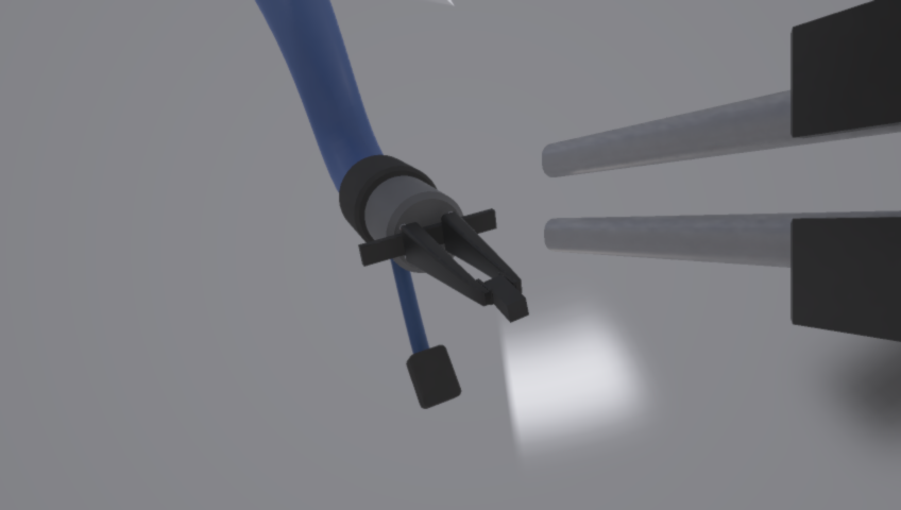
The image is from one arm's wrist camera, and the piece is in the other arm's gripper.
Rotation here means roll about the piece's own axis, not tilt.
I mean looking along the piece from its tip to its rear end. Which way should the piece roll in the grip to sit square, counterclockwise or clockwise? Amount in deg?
clockwise, 7 degrees

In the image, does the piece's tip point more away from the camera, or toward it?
toward

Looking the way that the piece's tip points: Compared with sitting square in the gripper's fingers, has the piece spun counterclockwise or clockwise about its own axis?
clockwise

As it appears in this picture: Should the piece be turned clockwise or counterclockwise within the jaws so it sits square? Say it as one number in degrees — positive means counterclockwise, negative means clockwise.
-7
